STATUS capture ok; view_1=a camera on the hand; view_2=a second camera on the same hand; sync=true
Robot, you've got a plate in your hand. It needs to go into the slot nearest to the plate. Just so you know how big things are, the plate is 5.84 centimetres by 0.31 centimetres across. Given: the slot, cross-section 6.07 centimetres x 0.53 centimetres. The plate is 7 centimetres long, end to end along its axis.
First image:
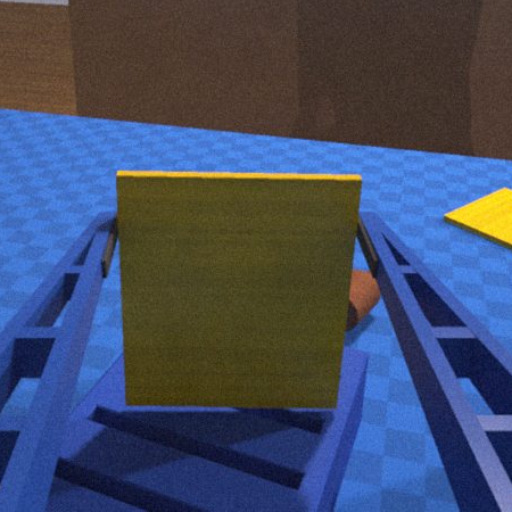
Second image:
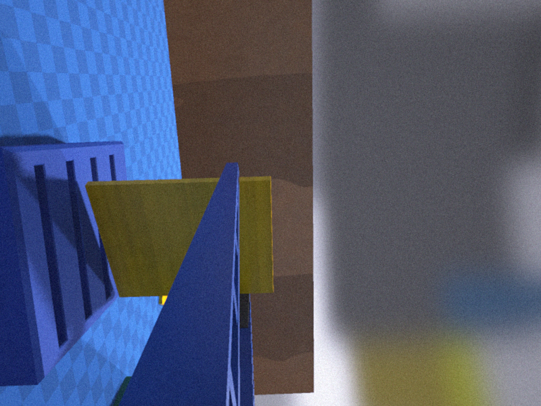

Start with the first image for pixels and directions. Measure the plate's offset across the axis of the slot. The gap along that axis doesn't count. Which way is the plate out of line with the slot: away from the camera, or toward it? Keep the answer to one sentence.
It is out of line toward the camera.
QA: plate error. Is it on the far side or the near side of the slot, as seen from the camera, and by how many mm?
Near side, 5.9 mm
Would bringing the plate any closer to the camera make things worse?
Yes
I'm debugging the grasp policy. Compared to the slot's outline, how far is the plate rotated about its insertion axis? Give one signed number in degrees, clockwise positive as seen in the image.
-23°
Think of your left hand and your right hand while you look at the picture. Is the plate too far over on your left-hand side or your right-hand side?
It's too far over on the right-hand side.
